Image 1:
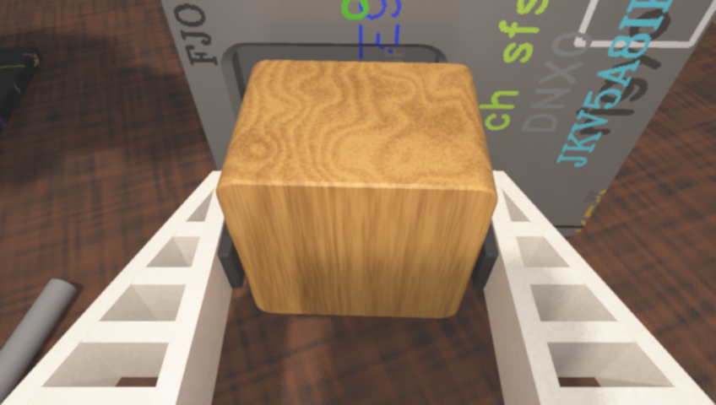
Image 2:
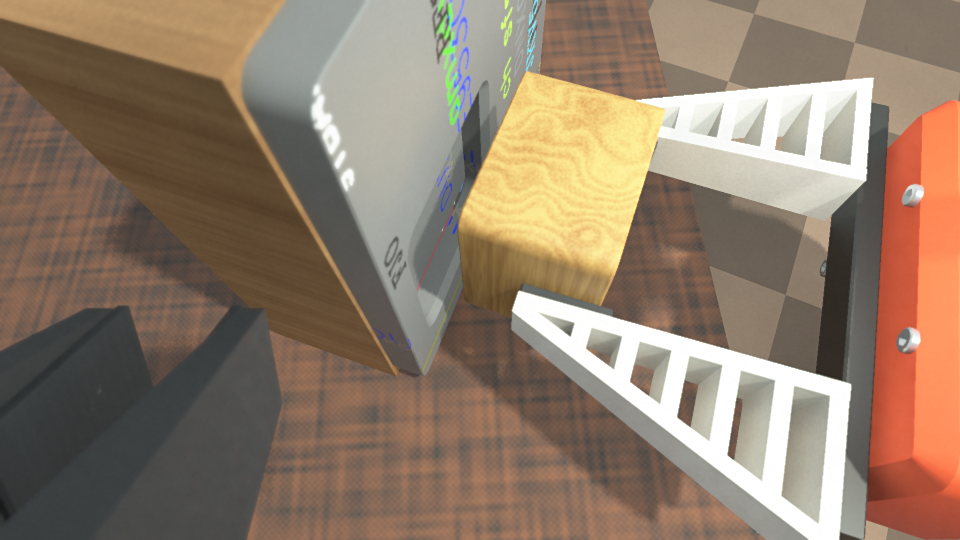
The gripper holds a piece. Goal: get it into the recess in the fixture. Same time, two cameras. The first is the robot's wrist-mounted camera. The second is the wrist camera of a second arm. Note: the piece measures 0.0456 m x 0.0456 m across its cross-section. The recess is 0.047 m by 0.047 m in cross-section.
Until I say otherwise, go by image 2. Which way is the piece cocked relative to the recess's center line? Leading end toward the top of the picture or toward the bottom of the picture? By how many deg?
Up, 1.0 degrees
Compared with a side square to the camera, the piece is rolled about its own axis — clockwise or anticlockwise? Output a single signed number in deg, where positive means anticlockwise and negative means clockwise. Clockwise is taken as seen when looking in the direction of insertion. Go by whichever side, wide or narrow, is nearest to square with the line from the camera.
-31.2
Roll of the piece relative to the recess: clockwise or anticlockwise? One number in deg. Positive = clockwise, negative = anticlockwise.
0.0
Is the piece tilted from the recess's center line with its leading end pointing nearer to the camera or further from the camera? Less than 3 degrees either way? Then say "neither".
neither
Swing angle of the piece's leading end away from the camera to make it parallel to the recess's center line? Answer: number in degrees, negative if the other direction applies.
0.0
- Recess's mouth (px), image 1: (337, 133)
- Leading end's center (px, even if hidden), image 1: (361, 143)
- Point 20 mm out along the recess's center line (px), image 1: (333, 192)
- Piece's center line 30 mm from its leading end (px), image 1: (356, 248)
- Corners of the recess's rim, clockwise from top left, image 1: (226, 50), (442, 52), (420, 194), (260, 192)
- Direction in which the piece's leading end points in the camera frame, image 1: [0.03, -0.77, 0.64]
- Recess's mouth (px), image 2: (456, 212)
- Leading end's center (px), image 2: (493, 194)
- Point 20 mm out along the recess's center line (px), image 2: (531, 235)
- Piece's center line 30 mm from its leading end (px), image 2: (608, 229)
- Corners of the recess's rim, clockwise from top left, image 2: (486, 80), (488, 190), (431, 325), (409, 246)
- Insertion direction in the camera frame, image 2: [-0.94, -0.30, 0.17]
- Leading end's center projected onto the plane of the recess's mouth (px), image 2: (464, 185)
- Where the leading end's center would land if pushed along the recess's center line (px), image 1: (361, 122)
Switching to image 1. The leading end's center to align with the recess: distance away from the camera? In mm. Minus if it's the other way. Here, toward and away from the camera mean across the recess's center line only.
4
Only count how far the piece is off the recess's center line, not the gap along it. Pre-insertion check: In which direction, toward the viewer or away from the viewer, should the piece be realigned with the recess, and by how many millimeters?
Away from the viewer, 4 mm
